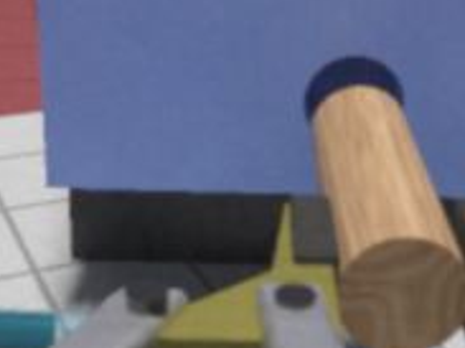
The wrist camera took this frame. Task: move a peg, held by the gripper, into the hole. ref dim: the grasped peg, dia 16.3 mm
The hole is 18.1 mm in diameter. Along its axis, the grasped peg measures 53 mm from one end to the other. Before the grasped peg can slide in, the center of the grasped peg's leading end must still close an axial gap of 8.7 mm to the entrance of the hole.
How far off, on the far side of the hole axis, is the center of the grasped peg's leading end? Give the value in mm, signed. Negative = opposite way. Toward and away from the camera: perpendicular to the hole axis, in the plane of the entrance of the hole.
1.9
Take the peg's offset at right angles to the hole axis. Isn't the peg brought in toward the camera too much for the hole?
No
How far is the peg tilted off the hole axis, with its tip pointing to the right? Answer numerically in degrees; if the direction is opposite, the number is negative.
0
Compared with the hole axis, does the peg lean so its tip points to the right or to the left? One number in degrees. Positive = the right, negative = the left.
0
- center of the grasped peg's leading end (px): (359, 131)
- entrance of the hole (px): (353, 103)
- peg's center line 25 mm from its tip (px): (376, 194)
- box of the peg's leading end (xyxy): [311, 86, 406, 174]
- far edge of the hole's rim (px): (366, 148)
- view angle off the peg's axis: 22 degrees
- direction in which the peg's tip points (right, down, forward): [-0.01, -0.33, 0.94]
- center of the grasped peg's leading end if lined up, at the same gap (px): (358, 121)
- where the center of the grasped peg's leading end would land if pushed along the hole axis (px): (354, 113)
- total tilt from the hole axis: 0 degrees
